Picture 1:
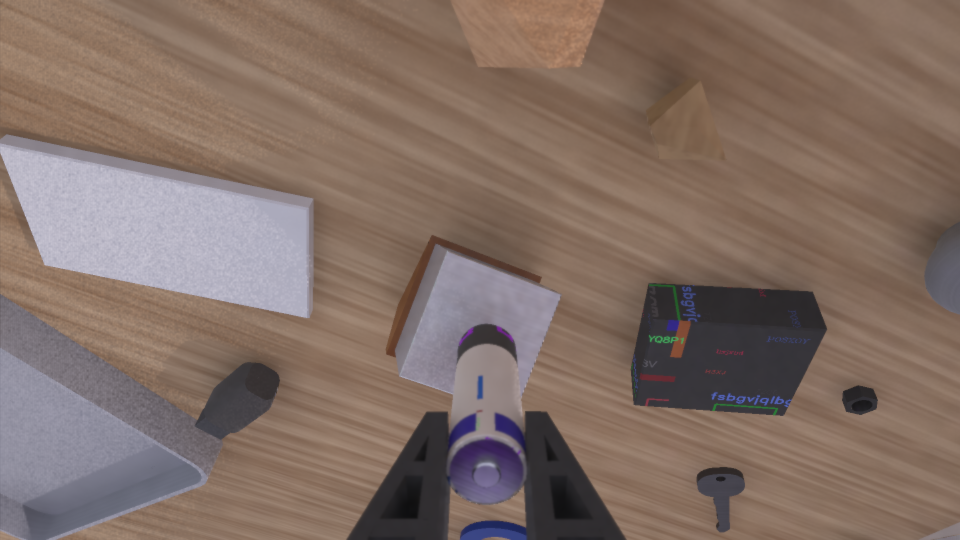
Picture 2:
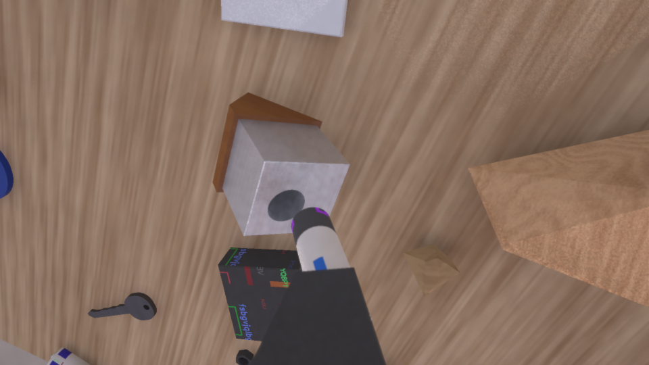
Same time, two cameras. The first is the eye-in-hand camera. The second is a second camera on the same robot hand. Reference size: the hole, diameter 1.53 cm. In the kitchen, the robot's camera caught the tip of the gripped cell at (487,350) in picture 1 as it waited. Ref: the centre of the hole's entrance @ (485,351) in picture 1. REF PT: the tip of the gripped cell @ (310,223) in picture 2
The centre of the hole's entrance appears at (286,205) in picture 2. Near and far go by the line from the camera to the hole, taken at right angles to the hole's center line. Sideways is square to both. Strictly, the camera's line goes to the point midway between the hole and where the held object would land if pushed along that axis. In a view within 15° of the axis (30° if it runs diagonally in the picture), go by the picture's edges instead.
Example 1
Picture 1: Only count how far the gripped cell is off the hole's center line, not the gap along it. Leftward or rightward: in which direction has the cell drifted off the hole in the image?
Leftward
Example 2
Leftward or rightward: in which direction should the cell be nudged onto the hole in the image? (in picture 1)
Rightward
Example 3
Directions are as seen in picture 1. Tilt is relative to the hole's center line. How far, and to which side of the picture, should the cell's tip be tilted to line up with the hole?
10.0° to the left
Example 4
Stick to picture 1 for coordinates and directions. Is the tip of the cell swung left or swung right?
It's swung right.
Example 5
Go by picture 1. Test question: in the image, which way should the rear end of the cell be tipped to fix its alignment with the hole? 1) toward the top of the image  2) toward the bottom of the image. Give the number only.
1
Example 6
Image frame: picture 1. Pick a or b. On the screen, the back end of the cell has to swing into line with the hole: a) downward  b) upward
b
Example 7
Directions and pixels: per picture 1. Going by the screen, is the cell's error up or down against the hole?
The error is up on the screen.
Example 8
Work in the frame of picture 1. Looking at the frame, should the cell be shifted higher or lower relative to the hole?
Lower
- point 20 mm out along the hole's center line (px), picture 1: (499,369)
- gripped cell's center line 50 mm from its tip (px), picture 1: (486,471)
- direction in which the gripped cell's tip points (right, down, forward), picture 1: [0.02, -0.31, 0.95]
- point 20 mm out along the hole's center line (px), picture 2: (307,240)
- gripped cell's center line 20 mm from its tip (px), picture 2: (322,258)
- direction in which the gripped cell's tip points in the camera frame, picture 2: [-0.21, -0.48, 0.85]
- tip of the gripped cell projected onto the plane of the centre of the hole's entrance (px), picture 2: (295,198)
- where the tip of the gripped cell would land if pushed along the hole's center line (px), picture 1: (477,338)
